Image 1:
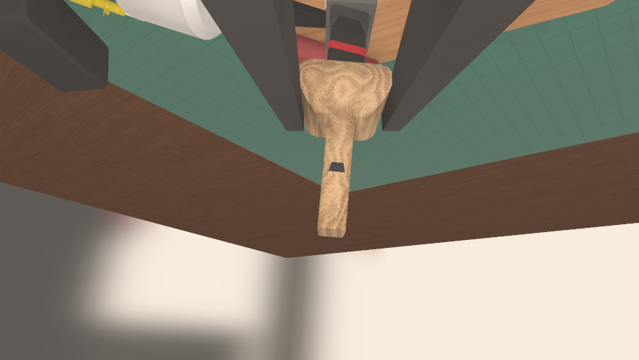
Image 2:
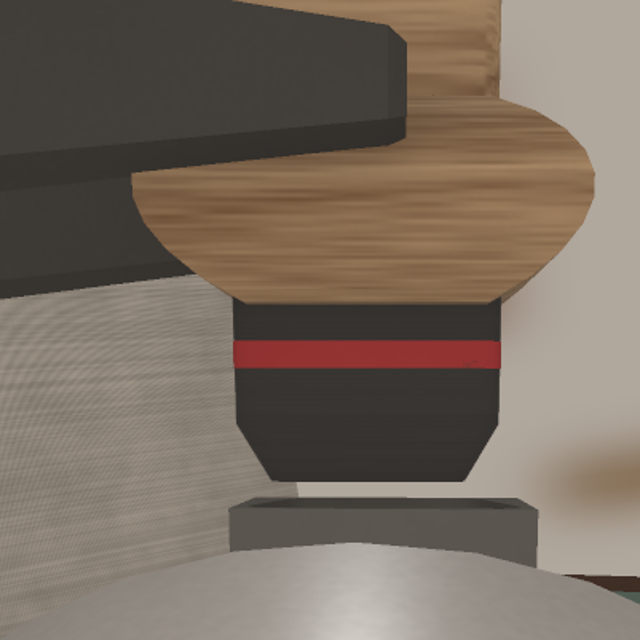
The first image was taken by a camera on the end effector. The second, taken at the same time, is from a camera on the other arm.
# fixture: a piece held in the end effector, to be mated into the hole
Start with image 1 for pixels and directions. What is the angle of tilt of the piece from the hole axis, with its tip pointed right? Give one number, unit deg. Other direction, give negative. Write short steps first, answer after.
Tip at (348, 33)
50 mm back along its center line: (338, 146)
If it were straight, that would be at (341, 147)
The difference has a component of 3.3 px left
At about 2.52 px/mm, that's 3.3 / 2.52 = 1.3 mm
Its tail end leans asin(1.3 / 50) = 1° that way, so its tip points right
Answer: 1
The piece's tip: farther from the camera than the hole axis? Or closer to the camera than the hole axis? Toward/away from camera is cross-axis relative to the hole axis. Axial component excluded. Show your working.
Image 1: tip at (348, 33), hole at (348, 29)
Image 2: tip at (369, 478), hole at (385, 502)
Let g be the gap along the axis, d the offset away from image 1's camera, and s the offset to the right in image 1
s ≈ 0.1 mm
In image 1 it looks 1.5 mm out along the axis: 0.84 g + 0.54 d = 1.5
In image 2 it looks -2.1 mm across the axis (right is positive): 1.0 d - 0.01 s = -2.1
Solving: g = 3.1 mm, d = -2.1 mm
Answer: Closer
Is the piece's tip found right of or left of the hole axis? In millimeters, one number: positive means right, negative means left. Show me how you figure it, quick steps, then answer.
Tip at (348, 33), hole at (348, 29)
Gap along the axis ≈ 3.1 mm
Pushed straight in, it lands at (348, 27)
Its miss has a component of 0.2 px right
Scale that way ≈ 2.35 px/mm
Offset = 0.2 / 2.35 = 0.1 mm
Answer: 0.1
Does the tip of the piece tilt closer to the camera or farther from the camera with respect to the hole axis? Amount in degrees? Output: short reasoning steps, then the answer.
If it were straight, the piece would be seen about 58° from end-on
It's seen about 57° from end-on
Its tail end leans 58 - 57 = 1° closer to the camera, so its tip points farther from the camera
Answer: 1 degree farther
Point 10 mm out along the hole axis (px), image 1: (347, 51)
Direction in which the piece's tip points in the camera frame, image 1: [0.09, -0.97, 0.21]
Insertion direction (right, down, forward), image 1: [0.06, -0.97, 0.21]
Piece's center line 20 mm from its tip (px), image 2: (368, 315)
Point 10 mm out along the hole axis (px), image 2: (385, 423)
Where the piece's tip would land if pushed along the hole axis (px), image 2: (369, 502)
